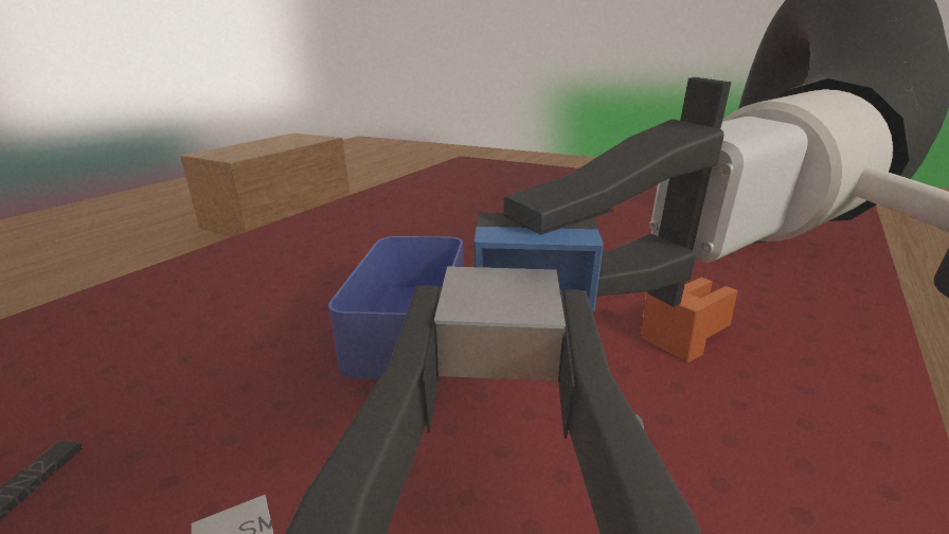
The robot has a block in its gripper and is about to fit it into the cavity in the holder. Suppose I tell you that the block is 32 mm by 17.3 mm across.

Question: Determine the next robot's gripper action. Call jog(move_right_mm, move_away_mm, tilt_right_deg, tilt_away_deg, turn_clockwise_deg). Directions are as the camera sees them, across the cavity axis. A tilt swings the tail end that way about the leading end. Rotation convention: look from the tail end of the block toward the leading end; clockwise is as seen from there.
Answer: jog(11.0, -0.6, 0, 1, 0)

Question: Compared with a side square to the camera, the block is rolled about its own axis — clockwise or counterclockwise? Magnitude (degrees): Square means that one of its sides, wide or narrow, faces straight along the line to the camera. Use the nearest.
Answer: Counterclockwise, 0.6°
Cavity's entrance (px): [536, 277]
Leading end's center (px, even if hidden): [500, 292]
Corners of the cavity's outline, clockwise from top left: [481, 248], [595, 251], [588, 306], [481, 302]
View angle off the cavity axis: 30.0°
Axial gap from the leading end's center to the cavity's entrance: 8 mm
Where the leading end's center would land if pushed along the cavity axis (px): [501, 280]
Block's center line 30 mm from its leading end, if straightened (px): [498, 355]
